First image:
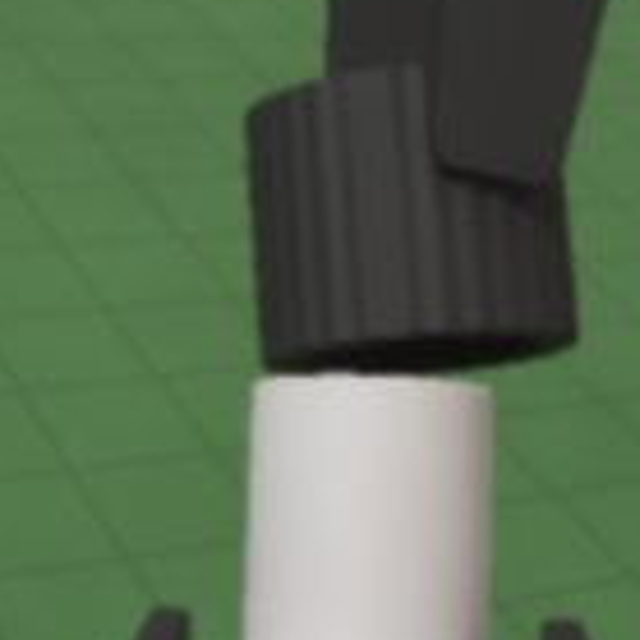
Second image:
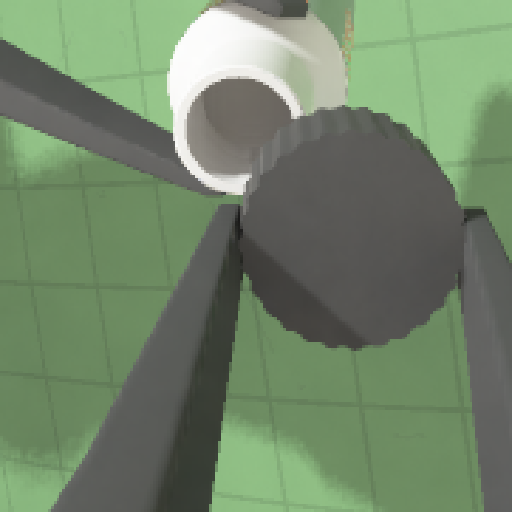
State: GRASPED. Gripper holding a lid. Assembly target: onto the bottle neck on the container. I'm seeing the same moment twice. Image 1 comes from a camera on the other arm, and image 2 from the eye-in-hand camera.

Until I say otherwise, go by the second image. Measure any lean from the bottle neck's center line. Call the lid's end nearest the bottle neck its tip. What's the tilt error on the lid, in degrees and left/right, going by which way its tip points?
3° left

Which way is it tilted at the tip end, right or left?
left

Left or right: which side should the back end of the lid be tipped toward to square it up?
Left

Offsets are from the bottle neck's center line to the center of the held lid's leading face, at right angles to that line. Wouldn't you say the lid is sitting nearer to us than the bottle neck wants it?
No

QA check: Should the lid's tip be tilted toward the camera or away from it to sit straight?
The tip should be tilted 6° toward the camera.

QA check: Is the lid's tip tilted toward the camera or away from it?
The tip is tilted 6° away from the camera.

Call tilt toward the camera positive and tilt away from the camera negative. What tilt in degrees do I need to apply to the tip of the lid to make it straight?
+6°

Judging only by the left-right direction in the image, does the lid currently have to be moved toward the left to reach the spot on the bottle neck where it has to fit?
Yes

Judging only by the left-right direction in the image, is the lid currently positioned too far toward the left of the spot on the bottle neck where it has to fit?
No
